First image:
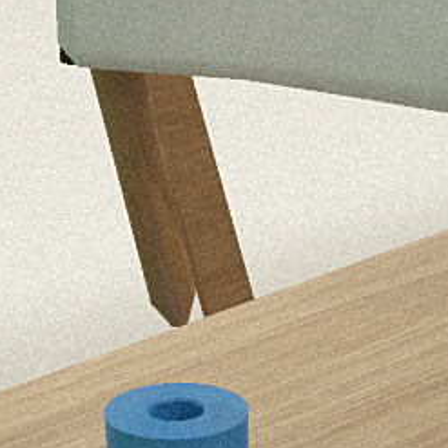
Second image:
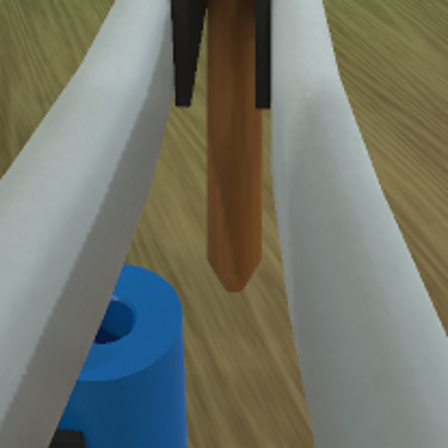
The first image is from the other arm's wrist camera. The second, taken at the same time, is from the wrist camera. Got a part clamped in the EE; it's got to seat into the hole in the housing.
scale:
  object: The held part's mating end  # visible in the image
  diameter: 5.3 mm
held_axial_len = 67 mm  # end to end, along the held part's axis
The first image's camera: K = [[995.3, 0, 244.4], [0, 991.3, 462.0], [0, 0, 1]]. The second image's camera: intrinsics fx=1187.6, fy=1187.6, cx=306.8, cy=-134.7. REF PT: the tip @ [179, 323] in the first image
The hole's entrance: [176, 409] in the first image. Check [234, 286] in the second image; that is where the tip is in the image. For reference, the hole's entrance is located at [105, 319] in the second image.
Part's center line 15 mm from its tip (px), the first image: [147, 193]
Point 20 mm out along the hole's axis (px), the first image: [170, 217]
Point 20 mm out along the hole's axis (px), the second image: [93, 155]
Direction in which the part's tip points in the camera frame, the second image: [-0.02, 0.97, 0.23]
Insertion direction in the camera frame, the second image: [-0.02, 0.91, 0.42]
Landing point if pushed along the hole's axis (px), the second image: [234, 326]
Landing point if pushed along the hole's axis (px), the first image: [181, 365]
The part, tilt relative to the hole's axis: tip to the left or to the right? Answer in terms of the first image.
Right
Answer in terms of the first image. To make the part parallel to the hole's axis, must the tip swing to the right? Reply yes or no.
No
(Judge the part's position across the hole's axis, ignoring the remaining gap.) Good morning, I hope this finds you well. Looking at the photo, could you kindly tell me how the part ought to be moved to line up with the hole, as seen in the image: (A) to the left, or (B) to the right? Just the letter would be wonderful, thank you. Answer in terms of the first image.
A
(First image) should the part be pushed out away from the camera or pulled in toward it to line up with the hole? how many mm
pulled in toward the camera, 12.8 mm
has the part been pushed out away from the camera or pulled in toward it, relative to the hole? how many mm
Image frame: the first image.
pushed out away from the camera, 12.8 mm
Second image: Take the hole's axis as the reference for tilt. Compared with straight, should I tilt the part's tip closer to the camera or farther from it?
Farther from the camera.
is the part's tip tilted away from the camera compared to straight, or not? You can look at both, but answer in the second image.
no
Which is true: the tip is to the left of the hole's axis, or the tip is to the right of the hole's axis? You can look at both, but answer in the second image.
Right
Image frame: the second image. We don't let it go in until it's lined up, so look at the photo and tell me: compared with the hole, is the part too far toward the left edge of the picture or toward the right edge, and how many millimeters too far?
Toward the right edge, 12.6 mm
